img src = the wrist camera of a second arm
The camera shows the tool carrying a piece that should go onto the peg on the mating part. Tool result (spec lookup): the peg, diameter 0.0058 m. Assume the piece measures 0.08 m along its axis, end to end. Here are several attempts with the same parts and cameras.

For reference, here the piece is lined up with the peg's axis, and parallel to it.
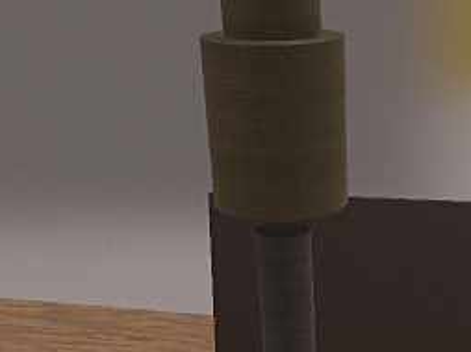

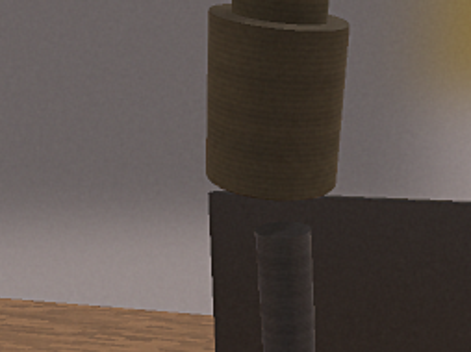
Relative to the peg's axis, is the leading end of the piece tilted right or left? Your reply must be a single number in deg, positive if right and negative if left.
-6.2

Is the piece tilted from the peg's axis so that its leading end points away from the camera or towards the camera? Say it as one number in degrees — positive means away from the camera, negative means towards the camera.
2.9

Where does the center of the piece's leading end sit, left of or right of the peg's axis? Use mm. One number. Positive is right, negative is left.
-0.9

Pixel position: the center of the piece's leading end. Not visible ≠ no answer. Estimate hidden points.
[271, 180]

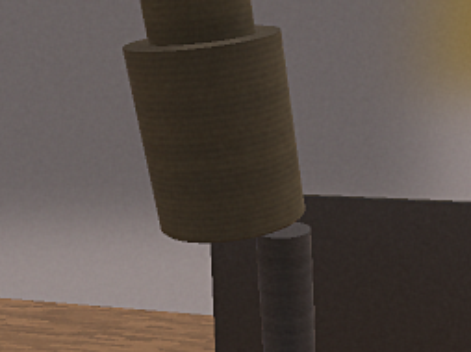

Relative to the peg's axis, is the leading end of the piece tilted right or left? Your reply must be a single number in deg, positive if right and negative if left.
5.2

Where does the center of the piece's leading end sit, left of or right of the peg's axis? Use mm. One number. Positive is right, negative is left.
-4.8

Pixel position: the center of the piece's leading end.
[233, 220]

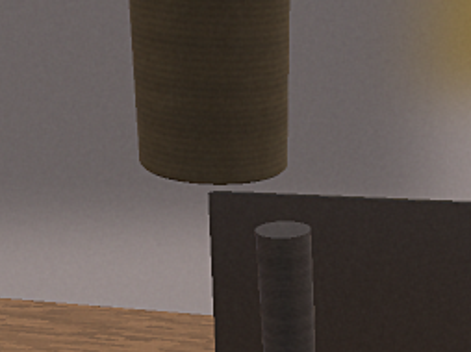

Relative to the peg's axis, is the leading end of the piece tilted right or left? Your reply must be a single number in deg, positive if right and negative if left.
-3.6

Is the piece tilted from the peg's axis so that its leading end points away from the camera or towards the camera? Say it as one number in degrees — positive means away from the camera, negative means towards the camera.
2.0

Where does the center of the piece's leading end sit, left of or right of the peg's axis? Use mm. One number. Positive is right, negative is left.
-6.2

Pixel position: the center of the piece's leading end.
[214, 164]

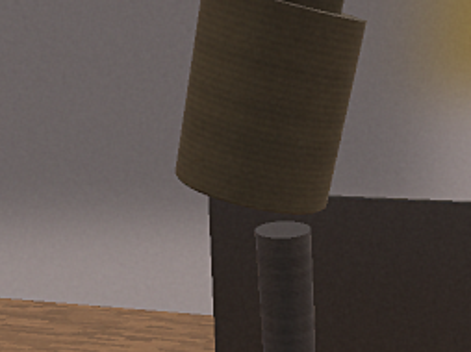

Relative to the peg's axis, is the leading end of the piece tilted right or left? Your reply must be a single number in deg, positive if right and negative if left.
-14.3

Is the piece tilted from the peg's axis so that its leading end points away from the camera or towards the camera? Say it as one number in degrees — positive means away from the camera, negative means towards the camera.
-2.4

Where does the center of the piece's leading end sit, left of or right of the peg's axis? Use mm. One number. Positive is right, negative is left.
-2.8

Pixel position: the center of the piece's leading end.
[251, 191]

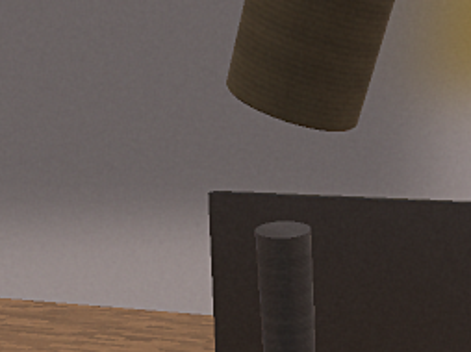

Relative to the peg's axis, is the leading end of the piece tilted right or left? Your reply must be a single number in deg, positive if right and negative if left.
-17.6

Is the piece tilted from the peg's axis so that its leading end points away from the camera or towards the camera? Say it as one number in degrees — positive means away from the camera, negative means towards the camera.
4.9

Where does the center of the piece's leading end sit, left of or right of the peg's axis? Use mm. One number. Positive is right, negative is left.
1.6

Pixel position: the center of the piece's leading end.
[292, 105]

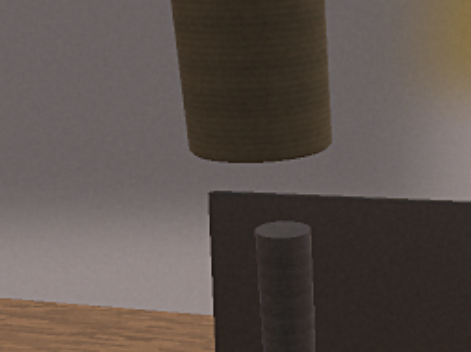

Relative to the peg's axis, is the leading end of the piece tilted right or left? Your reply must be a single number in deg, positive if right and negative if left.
1.4

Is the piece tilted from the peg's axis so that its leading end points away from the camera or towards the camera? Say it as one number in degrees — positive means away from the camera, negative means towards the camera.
-0.7

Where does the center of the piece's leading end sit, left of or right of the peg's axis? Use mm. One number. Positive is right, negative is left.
-1.7

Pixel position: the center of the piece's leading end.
[261, 147]
